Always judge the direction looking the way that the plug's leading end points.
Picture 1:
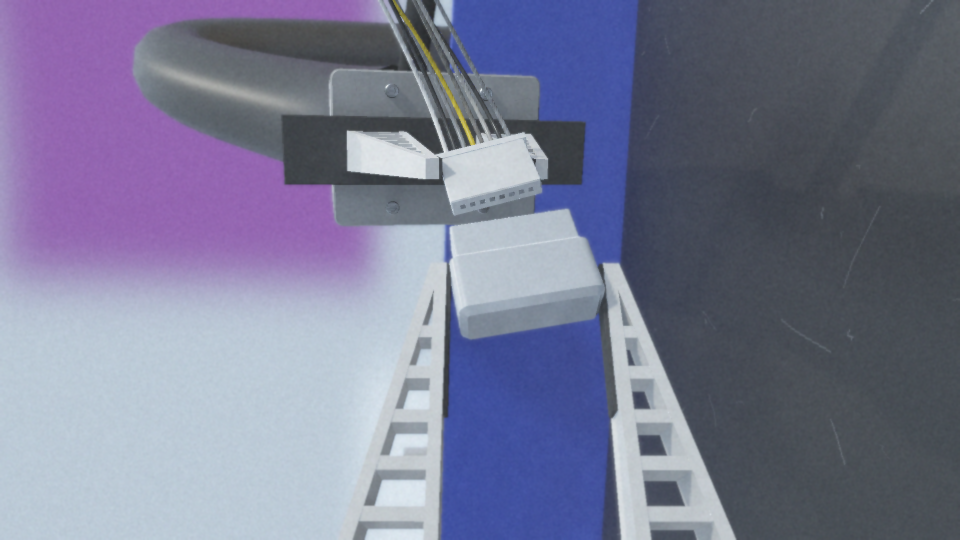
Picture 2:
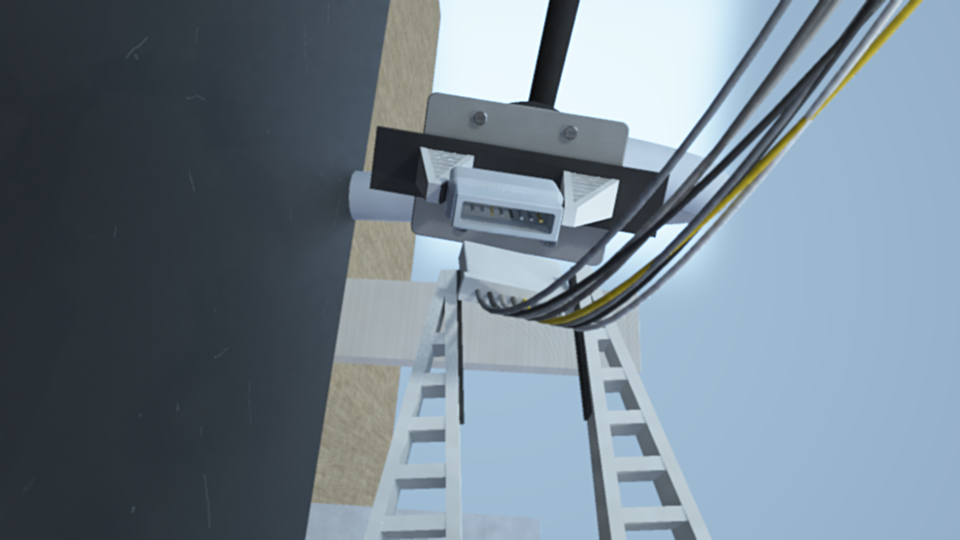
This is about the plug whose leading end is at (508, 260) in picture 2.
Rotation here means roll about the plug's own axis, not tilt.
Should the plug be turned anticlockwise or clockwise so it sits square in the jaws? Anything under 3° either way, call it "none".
Anticlockwise
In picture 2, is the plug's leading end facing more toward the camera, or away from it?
Away
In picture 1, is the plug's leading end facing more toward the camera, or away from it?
Toward
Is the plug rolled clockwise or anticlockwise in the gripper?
Clockwise
